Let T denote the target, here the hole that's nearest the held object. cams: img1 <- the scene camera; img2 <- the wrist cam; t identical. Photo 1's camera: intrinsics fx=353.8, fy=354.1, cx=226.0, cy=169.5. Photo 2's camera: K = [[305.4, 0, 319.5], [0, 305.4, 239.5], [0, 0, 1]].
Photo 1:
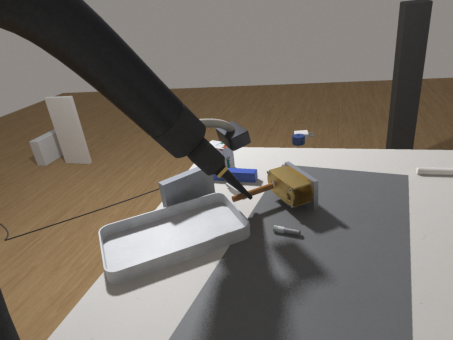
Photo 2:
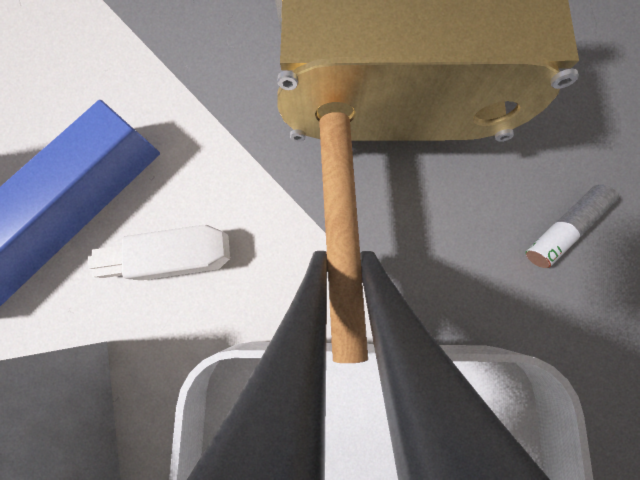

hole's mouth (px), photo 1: [272, 184]
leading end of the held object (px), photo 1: [272, 185]
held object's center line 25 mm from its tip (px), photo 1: [260, 189]
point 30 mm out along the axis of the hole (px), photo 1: [258, 188]
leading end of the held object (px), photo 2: [334, 121]
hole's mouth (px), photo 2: [335, 114]
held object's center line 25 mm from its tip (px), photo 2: [338, 184]
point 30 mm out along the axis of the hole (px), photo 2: [335, 193]
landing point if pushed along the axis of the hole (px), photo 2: [334, 120]
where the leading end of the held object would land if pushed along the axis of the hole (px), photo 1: [272, 185]

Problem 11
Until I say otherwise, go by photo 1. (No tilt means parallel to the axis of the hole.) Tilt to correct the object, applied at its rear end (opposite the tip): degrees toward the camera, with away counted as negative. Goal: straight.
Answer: -3.1°

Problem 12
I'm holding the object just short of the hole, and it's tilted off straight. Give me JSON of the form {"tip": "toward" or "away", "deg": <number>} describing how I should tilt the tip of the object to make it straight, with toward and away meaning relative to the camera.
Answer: {"tip": "toward", "deg": 3.1}

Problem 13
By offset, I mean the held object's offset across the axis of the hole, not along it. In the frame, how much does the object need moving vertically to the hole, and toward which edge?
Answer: 2.8 mm, toward the top edge

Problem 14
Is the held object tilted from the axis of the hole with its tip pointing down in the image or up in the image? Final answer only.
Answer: up

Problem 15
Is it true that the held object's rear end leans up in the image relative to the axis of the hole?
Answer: no

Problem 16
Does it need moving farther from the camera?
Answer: No.

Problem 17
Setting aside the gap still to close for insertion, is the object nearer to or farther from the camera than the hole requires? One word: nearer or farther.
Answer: farther

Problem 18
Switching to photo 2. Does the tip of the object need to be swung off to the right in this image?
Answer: Yes.

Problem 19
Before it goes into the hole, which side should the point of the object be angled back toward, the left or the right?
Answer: It should be angled back toward the right.
